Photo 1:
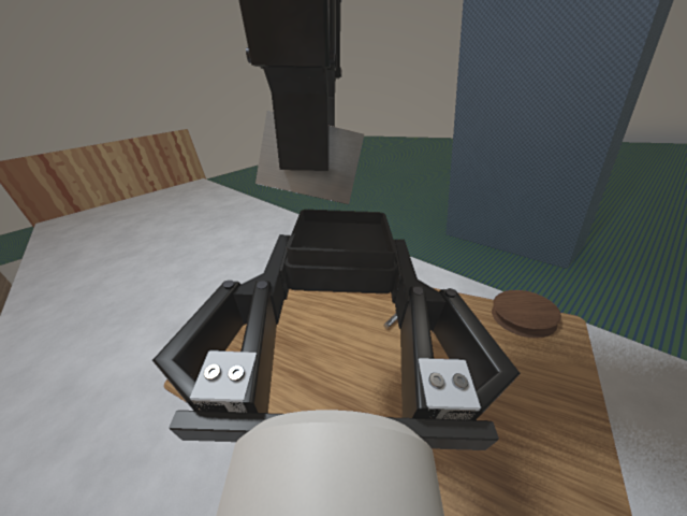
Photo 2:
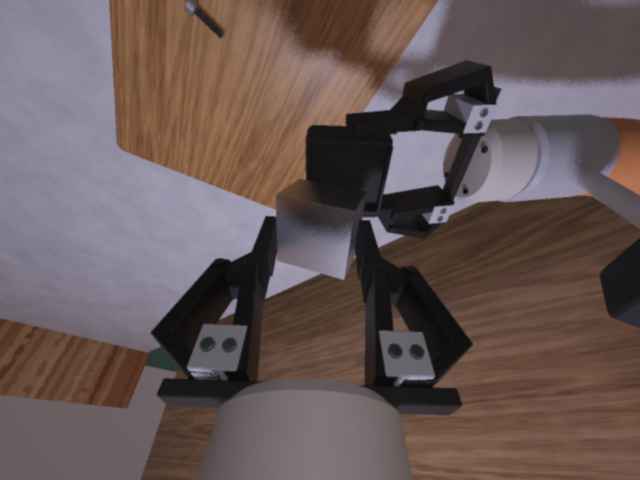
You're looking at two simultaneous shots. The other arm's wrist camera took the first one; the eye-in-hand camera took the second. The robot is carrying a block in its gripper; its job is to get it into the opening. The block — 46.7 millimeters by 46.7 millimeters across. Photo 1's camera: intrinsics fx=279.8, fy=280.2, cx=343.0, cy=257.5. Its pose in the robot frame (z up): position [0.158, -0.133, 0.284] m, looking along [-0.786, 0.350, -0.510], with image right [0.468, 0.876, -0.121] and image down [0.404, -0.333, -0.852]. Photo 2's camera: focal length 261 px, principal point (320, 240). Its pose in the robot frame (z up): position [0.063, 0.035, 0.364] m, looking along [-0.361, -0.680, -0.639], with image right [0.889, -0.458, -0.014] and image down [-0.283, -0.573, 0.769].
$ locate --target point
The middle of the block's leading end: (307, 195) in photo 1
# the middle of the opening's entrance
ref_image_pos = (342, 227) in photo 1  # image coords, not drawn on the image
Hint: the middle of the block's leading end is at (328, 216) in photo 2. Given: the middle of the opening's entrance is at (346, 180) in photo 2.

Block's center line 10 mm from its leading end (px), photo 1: (310, 177)
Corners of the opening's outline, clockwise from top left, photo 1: (303, 210), (382, 213), (393, 251), (289, 247)
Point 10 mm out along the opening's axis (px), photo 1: (343, 211)
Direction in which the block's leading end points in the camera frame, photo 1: [-0.22, 0.96, 0.19]
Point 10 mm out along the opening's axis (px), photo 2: (347, 187)
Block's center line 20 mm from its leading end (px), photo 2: (319, 229)
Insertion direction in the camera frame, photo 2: [0.02, -0.66, 0.75]
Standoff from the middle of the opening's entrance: 14.5 mm
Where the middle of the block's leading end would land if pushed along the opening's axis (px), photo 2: (328, 205)
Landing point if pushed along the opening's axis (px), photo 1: (308, 218)
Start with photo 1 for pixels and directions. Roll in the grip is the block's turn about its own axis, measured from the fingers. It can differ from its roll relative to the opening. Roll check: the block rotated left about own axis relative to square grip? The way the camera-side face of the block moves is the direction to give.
Yes
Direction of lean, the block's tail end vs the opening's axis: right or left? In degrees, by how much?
11° right
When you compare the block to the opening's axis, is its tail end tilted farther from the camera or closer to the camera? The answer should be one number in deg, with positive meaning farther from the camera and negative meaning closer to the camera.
+19
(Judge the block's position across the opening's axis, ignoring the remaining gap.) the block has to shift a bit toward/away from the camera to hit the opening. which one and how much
toward, 12.6 mm
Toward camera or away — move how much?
12.6 mm toward the camera.
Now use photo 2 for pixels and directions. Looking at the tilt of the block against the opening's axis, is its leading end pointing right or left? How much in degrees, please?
18° right
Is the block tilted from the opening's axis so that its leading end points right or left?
Right
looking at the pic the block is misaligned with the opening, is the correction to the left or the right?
to the right
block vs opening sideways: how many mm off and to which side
13.7 mm, left
